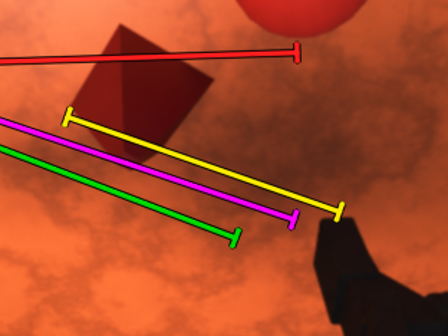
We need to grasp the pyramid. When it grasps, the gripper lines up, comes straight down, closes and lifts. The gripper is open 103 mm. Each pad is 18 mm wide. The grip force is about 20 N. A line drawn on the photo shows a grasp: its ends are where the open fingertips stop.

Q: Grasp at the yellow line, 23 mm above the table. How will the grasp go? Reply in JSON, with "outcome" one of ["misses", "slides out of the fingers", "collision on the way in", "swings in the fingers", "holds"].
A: {"outcome": "holds"}
